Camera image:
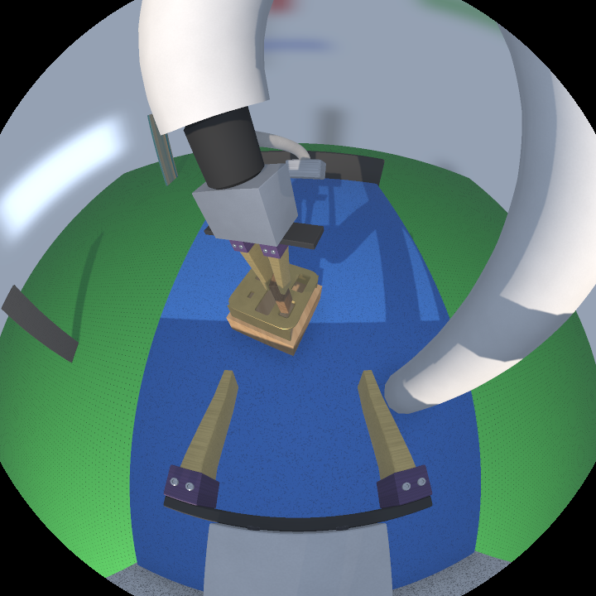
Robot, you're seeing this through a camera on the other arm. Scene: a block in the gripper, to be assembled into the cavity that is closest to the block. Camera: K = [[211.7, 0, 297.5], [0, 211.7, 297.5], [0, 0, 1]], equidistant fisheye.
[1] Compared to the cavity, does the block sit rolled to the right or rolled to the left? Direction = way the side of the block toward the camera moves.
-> Right

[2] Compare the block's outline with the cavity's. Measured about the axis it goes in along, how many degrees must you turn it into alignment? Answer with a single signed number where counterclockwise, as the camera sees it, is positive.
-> -10 degrees

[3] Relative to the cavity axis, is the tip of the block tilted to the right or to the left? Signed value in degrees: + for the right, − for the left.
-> 11

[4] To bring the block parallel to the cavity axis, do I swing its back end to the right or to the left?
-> Right

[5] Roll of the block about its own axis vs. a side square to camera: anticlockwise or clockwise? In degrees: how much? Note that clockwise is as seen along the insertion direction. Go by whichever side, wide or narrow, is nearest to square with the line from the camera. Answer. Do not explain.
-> Clockwise, 33°

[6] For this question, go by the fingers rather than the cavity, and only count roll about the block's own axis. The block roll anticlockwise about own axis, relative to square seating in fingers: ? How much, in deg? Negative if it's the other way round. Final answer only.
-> 10
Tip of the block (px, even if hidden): x=286, y=305
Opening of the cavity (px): x=287, y=308
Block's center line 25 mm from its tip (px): x=282, y=295
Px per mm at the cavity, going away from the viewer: 0.6
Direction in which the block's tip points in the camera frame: [0.16, 0.55, 0.82]
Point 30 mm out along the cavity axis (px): x=286, y=295
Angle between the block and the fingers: 0°
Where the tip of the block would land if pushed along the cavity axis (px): x=286, y=308
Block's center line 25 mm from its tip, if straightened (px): x=286, y=295
